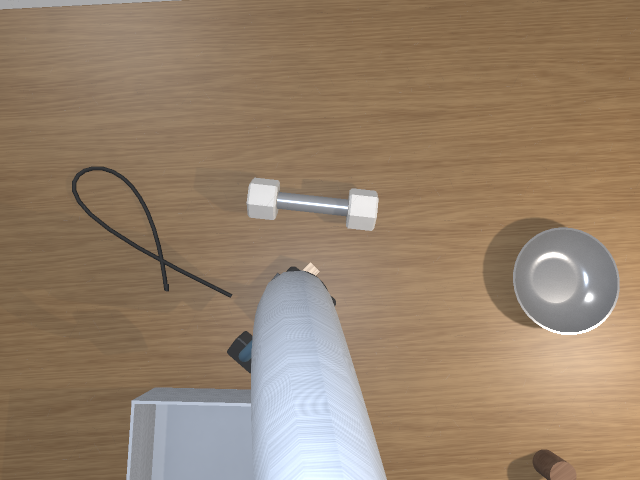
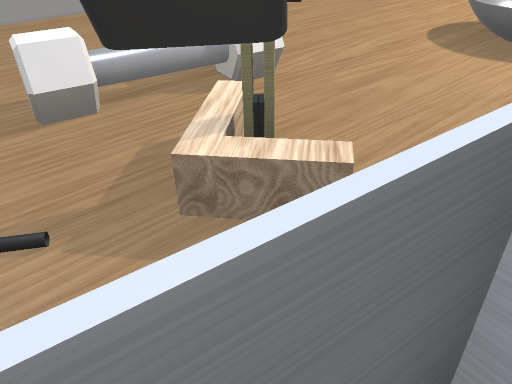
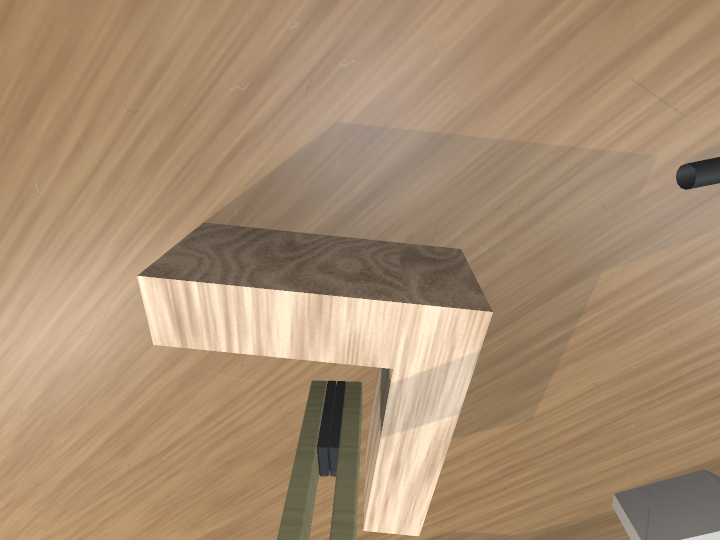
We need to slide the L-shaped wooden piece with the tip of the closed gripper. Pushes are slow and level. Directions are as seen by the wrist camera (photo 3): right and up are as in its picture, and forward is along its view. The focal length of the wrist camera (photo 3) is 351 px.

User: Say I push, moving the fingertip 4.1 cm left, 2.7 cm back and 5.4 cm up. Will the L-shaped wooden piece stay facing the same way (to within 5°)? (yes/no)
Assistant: no
